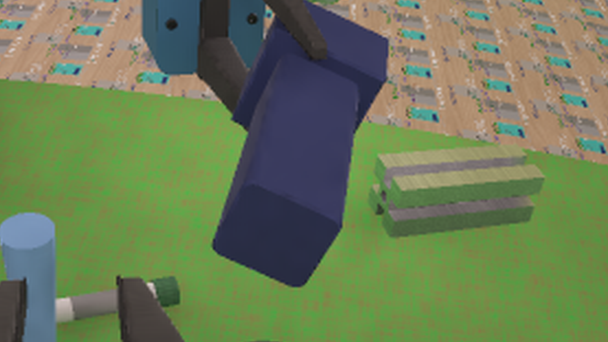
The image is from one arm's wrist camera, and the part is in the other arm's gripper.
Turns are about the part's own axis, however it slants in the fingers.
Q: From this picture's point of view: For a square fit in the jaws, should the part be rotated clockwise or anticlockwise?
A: Anticlockwise
